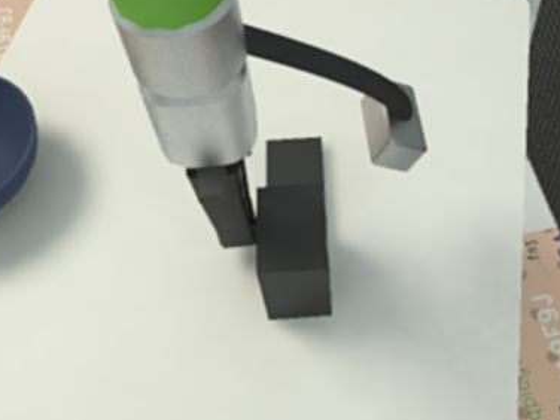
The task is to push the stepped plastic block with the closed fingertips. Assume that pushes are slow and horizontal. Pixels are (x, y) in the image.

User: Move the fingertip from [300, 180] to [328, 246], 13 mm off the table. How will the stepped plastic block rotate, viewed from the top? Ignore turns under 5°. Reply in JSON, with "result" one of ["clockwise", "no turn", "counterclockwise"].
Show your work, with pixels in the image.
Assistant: In the image, it goes mostly down.
The center of mass is at [295, 241]. Projected to the push's height, it's at [297, 252].
The push's line passes right of the center of mass.
Pushing down, right of the center of mass, turns it clockwise.
Answer: {"result": "clockwise"}
